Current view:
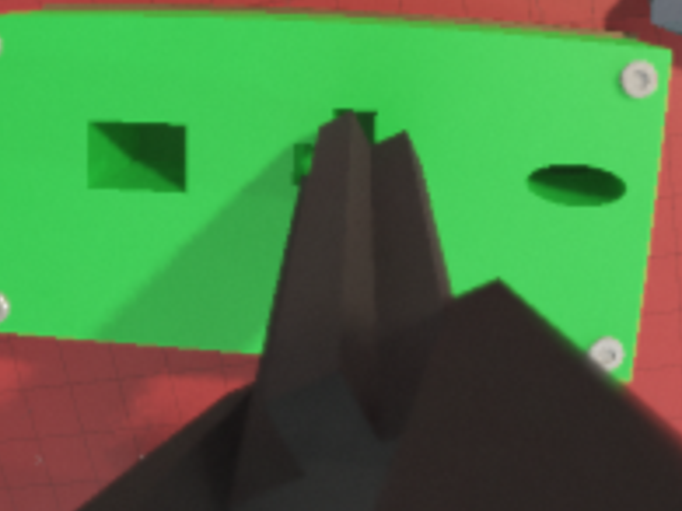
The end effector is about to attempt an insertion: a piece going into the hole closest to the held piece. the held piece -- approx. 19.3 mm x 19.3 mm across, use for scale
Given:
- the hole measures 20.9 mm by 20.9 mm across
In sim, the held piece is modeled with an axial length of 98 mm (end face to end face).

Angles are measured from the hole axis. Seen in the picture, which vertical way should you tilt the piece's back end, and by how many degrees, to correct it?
Up, 4°
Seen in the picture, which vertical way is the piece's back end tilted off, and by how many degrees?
Down, 4°
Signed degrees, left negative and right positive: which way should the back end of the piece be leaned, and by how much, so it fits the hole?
-5°
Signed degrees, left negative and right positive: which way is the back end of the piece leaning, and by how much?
+5°
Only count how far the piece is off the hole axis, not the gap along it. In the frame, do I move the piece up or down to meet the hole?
down
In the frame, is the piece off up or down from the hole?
up
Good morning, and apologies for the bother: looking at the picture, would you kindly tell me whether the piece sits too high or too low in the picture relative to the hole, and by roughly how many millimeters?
Too high, by 1.5 mm
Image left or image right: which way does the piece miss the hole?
Image right
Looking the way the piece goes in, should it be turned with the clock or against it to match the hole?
With it
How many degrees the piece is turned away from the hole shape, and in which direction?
28° counterclockwise
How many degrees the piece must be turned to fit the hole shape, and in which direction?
28° clockwise
